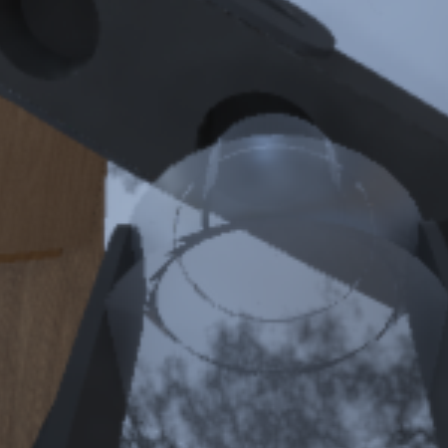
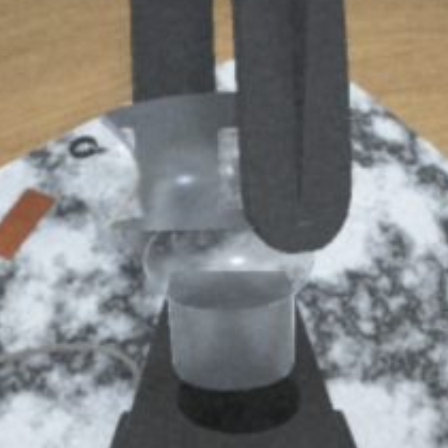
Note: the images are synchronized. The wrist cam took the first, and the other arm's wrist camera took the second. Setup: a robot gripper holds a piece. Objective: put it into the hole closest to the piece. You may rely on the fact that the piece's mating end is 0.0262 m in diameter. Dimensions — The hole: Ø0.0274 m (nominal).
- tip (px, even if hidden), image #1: (272, 168)
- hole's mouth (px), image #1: (258, 151)
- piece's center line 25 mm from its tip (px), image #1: (274, 242)
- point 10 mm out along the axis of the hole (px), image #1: (250, 174)
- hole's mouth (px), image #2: (238, 394)
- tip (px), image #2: (234, 365)
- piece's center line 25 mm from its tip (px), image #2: (229, 252)
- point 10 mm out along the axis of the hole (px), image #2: (239, 355)
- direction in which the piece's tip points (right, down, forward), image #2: [0.04, 0.98, 0.20]
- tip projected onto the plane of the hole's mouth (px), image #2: (234, 385)
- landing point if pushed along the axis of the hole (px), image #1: (276, 156)

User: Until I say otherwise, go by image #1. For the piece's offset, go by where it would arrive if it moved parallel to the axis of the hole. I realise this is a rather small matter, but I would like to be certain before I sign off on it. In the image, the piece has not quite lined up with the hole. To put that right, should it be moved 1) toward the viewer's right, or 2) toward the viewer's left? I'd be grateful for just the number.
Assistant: 2

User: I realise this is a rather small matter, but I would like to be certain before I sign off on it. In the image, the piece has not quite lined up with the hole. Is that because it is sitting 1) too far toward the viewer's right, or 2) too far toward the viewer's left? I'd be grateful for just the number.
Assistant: 1

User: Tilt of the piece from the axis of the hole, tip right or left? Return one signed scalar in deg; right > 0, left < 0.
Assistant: -9

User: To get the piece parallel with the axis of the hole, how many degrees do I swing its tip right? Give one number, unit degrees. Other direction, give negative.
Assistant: +9
